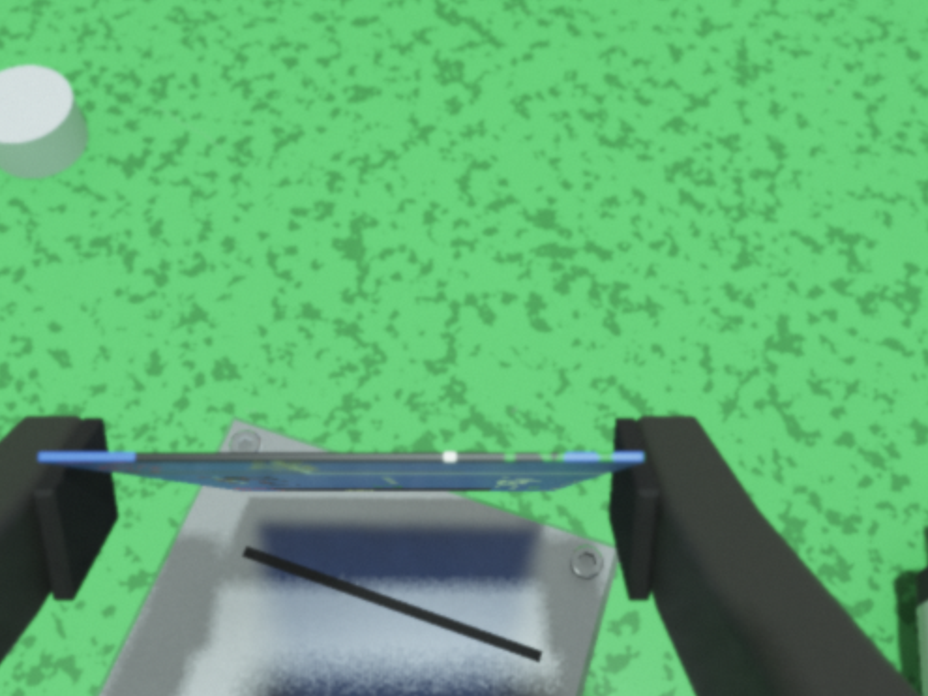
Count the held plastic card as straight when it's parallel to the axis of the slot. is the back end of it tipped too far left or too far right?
left

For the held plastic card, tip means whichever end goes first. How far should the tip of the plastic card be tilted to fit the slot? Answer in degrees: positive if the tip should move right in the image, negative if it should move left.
-4°

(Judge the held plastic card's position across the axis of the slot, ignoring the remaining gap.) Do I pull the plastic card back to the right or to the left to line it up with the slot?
left

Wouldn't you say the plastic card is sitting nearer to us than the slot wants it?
No

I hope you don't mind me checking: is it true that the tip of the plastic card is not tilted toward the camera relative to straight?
Yes

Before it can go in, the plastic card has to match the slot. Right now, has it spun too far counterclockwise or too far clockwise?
counterclockwise

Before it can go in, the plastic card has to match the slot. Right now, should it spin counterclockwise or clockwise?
clockwise

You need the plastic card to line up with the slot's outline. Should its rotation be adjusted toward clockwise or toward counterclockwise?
It should be adjusted toward clockwise.
